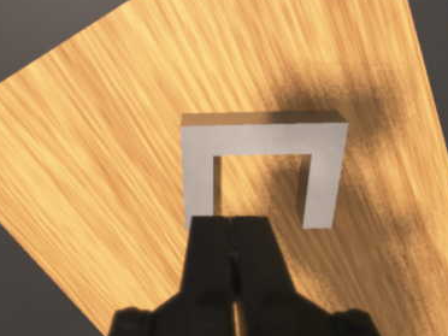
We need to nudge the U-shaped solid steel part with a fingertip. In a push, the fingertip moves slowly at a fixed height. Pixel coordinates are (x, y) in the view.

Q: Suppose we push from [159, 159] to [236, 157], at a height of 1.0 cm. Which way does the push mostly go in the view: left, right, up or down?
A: right

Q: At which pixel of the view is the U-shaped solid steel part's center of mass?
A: [258, 161]

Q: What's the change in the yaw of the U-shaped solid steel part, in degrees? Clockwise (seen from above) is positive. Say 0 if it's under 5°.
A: 0
